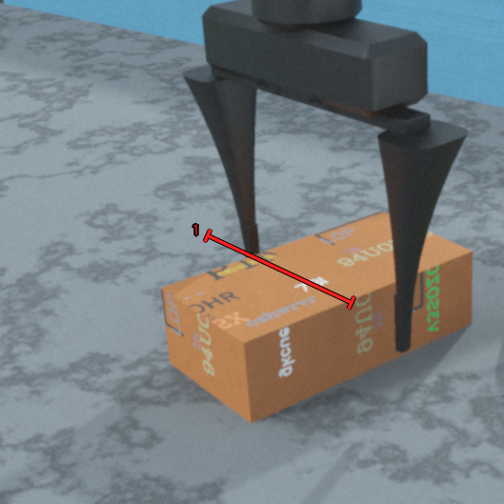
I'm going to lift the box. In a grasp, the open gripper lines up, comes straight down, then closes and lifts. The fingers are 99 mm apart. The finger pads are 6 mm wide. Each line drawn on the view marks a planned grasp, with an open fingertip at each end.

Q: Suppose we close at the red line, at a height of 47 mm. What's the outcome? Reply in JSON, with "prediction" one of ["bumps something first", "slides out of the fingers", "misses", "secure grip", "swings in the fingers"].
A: {"prediction": "misses"}
